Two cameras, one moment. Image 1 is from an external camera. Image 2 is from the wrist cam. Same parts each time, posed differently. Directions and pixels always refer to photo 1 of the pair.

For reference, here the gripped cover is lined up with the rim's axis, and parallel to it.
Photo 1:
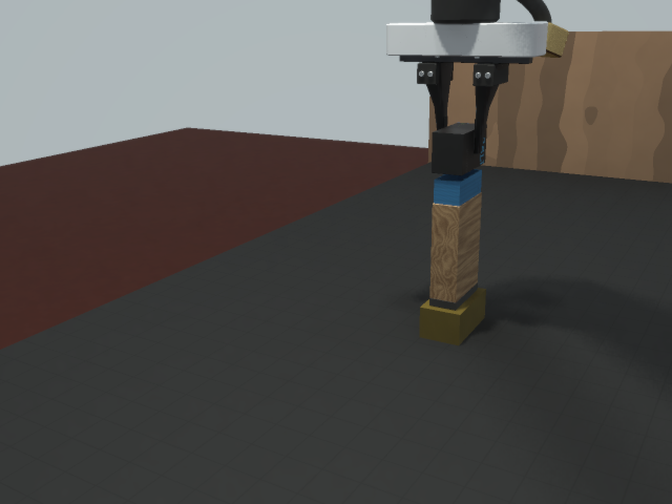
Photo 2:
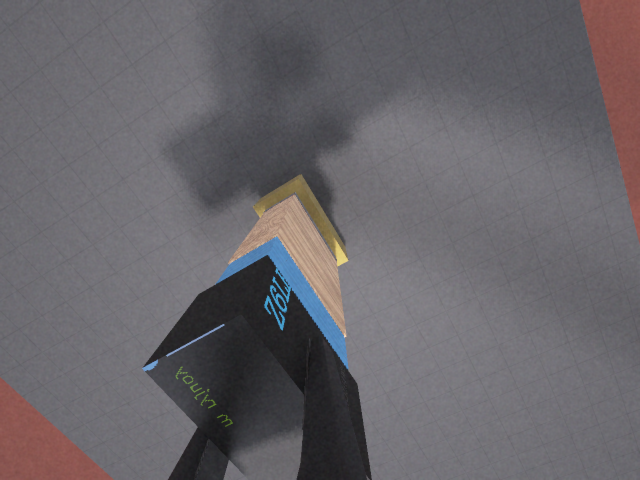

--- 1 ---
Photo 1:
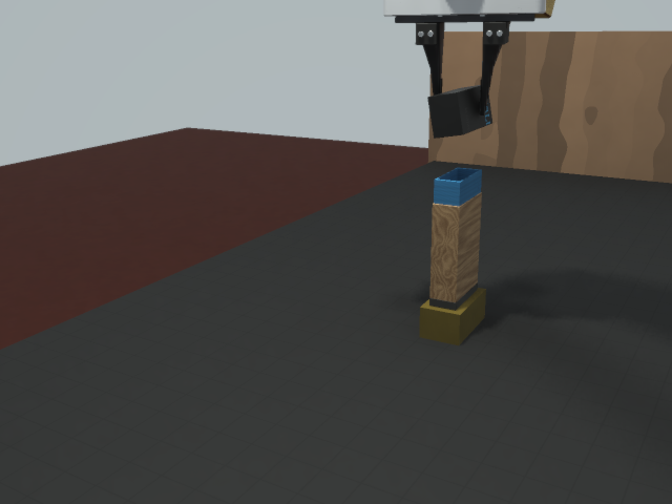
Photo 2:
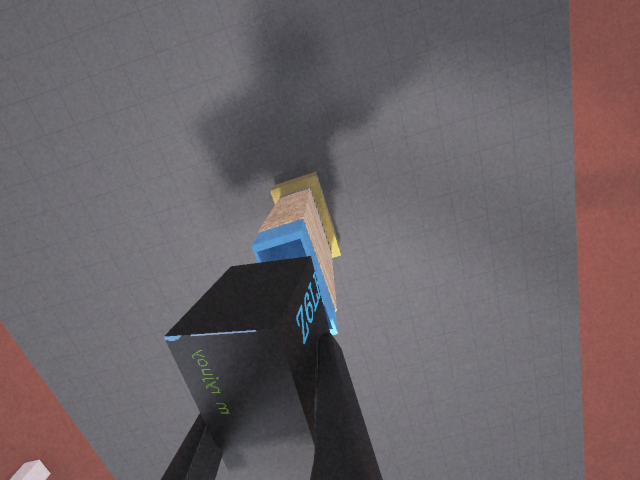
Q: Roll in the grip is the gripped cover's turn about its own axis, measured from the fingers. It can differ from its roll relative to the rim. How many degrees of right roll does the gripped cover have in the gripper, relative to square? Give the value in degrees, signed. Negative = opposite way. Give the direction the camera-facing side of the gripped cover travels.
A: -19
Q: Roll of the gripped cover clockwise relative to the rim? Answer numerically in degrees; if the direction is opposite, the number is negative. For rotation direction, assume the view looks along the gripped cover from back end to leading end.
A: +5
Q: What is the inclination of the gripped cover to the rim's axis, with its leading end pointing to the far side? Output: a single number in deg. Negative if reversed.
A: -3
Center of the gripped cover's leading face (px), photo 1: [464, 130]
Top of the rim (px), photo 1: [458, 174]
